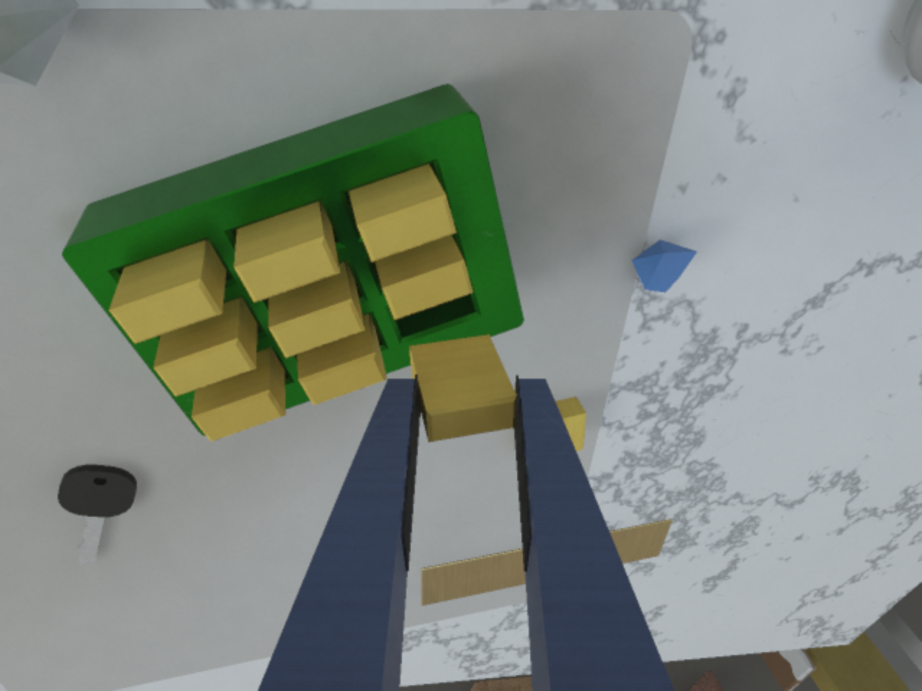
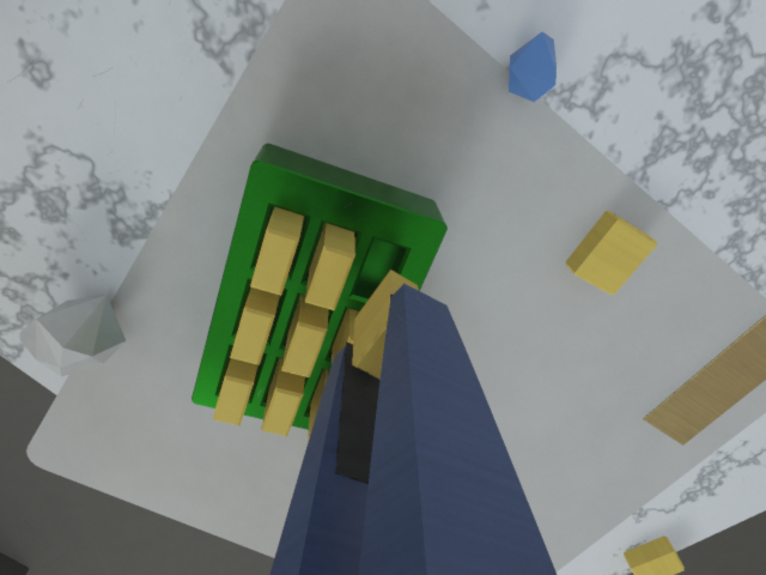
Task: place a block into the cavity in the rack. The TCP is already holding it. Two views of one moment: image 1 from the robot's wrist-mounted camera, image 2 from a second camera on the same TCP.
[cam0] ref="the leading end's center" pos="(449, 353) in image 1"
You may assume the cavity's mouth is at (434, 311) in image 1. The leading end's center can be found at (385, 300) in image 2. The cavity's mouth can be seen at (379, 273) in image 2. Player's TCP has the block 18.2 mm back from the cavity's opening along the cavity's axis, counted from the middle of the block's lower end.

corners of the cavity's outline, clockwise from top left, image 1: (390, 308), (467, 281), (477, 314), (402, 340)
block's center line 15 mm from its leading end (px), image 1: (462, 390)
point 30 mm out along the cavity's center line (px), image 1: (460, 380)
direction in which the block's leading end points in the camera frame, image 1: [-0.21, -0.57, 0.79]
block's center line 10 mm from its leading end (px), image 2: (386, 317)
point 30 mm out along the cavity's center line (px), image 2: (385, 319)
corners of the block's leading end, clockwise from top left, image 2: (391, 272), (413, 284), (379, 328), (358, 316)
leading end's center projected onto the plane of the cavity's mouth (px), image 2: (382, 274)
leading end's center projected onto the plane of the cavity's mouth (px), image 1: (434, 314)
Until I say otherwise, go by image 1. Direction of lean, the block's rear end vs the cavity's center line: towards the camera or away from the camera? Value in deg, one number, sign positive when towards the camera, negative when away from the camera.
+2.2
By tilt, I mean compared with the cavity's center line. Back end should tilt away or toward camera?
away
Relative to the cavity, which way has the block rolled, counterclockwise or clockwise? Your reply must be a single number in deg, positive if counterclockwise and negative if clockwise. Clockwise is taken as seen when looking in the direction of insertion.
-13.1
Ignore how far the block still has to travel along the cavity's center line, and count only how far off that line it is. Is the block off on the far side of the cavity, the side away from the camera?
Yes
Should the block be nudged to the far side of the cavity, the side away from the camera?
No
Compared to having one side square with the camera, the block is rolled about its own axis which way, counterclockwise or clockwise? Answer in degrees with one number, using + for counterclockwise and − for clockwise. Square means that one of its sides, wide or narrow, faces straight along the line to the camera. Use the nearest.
-13.3
